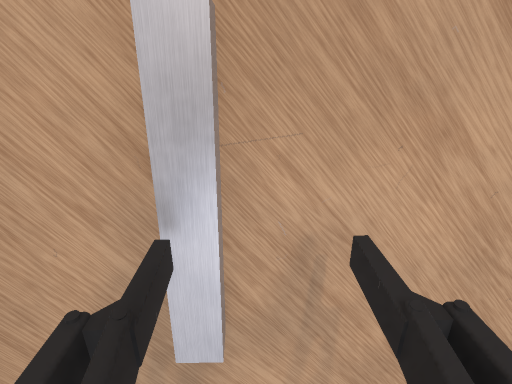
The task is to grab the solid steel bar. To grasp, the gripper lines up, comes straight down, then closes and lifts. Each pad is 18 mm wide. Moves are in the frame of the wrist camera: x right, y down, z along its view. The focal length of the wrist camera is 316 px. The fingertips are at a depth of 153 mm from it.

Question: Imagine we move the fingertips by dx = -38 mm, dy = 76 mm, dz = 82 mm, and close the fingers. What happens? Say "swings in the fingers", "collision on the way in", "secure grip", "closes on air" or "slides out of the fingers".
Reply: swings in the fingers

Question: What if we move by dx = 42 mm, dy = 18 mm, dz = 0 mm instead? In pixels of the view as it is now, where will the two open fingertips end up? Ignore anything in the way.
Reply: (259, 292) and (437, 287)

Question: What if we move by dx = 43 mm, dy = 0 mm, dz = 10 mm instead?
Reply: (260, 251) and (427, 247)

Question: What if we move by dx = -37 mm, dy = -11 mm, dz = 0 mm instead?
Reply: (93, 231) and (274, 227)

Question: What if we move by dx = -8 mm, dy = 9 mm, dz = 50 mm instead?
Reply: (179, 253) and (314, 250)

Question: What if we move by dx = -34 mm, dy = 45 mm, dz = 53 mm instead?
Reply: (140, 308) and (275, 304)

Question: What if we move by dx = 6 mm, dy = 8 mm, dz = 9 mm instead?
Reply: (187, 267) and (356, 263)
